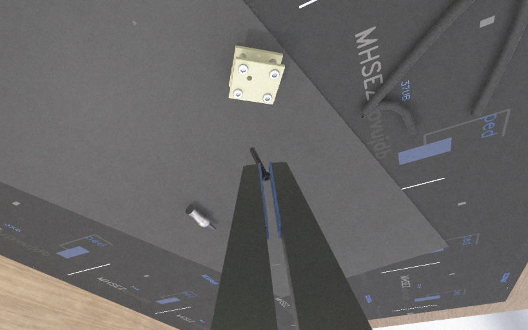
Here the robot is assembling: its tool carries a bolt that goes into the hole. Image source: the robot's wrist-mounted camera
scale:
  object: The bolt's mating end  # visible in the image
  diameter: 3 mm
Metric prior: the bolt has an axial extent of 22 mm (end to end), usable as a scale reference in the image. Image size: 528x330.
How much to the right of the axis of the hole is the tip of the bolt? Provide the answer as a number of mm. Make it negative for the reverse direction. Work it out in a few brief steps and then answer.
Tip at [252, 149], hole at [249, 78]
Gap along the axis ≈ 62.5 mm
Pushed straight in, it lands at [248, 80]
Its miss has a component of 1.1 px to the left
Scale that way ≈ 1.55 px/mm
Offset = 1.1 / 1.55 = 0.7 mm
Final answer: -0.7

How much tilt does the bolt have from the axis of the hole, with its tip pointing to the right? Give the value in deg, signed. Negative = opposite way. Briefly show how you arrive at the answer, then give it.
Tip at [252, 149]
20 mm back along its center line: [265, 176]
If it were straight, that would be at [253, 178]
The difference has a component of 12.0 px to the right
At about 2.04 px/mm, that's 12.0 / 2.04 = 5.9 mm
Its rear end leans asin(5.9 / 20) = 17° that way, so its tip points to the left
Final answer: -17

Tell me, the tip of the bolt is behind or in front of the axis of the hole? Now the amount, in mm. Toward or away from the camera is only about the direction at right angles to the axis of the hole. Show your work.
Tip at [252, 149], hole at [249, 78]
Gap along the axis ≈ 62.5 mm
Pushed straight in, it lands at [248, 80]
Its miss has a component of 2.6 px away from the viewer
Scale that way ≈ 1.37 px/mm
Offset = 2.6 / 1.37 = 1.9 mm
Final answer: 1.9 mm behind
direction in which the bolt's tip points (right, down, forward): [-0.31, -0.74, 0.60]
